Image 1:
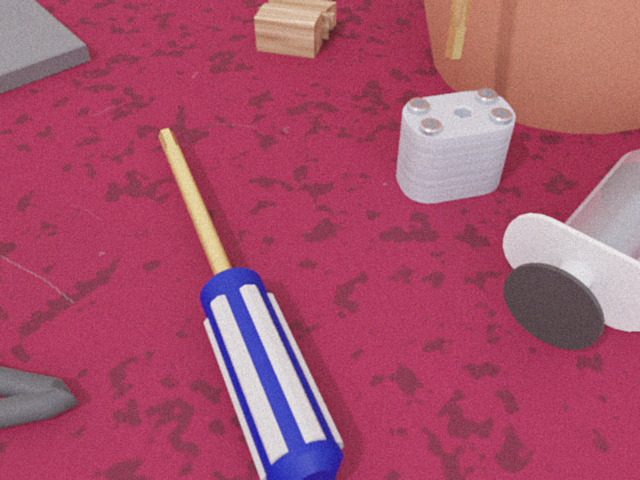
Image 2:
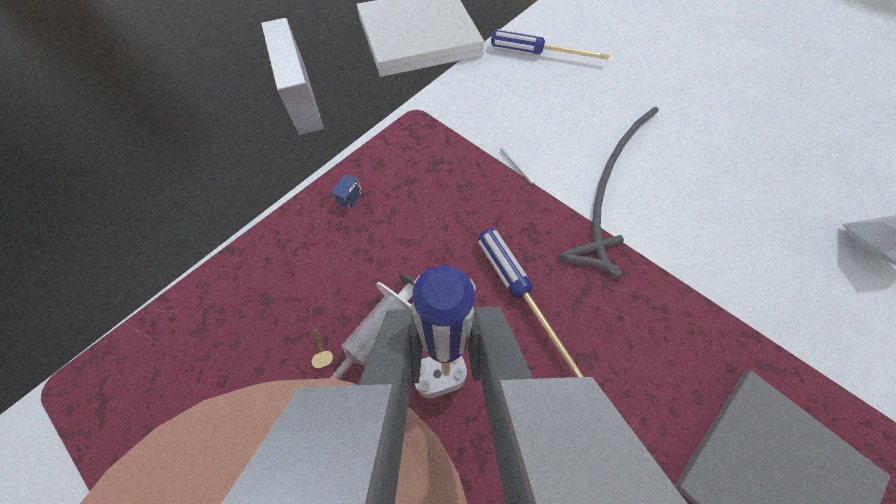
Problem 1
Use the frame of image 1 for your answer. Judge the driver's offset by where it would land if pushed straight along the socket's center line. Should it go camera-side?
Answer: Yes.

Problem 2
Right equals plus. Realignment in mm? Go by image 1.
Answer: 5.6 mm

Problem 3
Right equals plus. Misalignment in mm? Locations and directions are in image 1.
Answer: -5.6 mm

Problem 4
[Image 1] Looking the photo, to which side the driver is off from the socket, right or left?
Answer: Left
